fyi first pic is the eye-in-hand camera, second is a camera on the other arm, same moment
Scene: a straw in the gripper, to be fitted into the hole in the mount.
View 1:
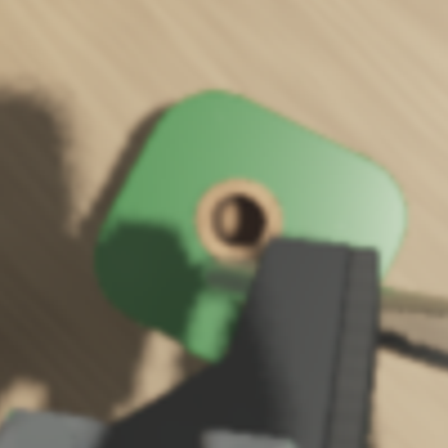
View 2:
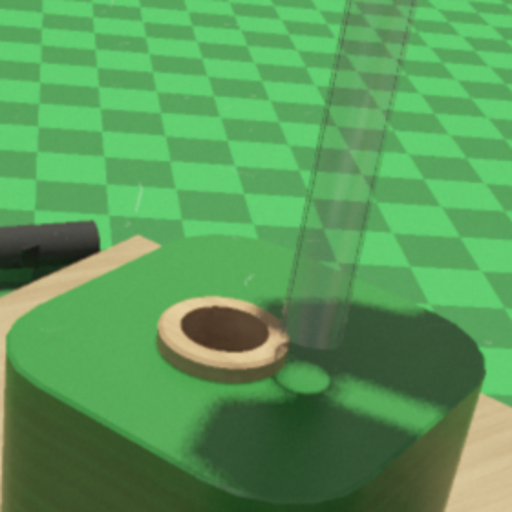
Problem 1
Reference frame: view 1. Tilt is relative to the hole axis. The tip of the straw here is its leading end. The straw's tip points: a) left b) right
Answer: a
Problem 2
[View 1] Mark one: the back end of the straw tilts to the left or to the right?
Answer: right
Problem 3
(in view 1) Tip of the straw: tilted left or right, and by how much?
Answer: Left by 13°
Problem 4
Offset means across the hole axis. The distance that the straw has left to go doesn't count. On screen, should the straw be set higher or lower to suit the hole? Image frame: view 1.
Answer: higher
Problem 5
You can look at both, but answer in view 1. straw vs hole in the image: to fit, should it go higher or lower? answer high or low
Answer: high
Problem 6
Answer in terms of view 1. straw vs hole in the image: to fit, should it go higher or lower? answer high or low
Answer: high
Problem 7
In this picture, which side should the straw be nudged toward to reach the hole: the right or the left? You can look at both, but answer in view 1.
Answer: It should be nudged toward the right.
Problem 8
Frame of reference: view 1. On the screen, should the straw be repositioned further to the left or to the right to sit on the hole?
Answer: It should be repositioned further to the right.
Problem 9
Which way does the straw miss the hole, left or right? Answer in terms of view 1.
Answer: left
